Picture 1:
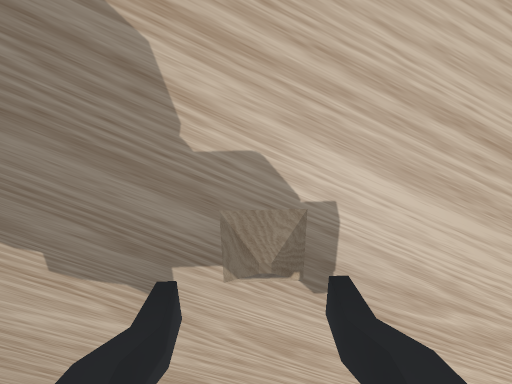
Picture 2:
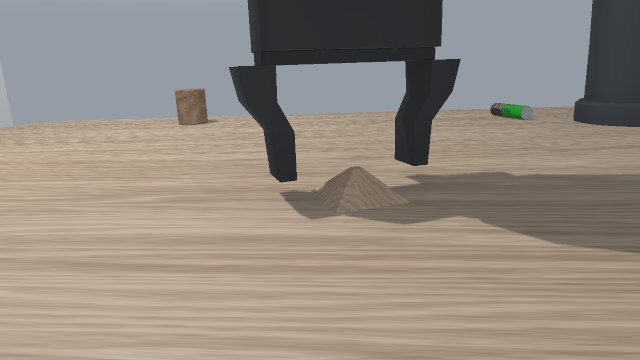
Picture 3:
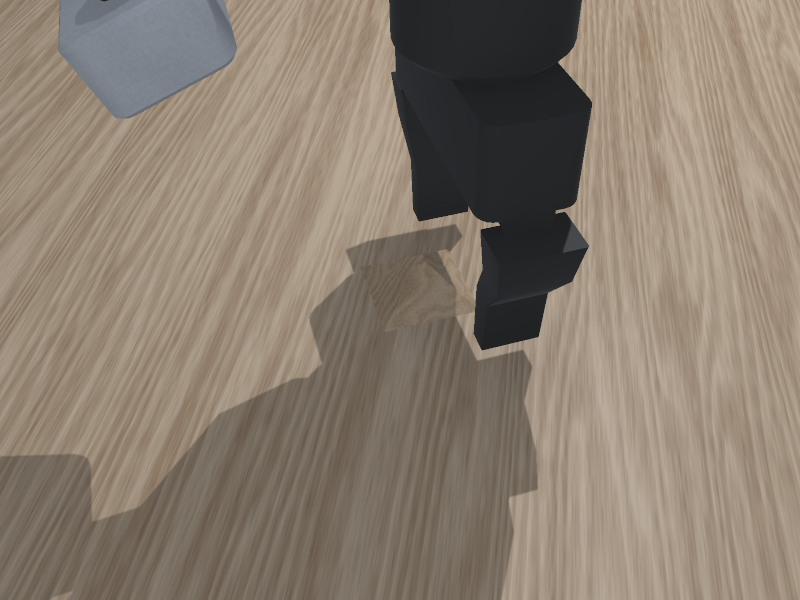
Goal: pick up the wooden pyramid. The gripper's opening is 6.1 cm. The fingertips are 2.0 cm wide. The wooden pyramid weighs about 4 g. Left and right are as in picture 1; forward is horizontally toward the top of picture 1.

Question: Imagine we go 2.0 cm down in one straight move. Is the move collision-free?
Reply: No
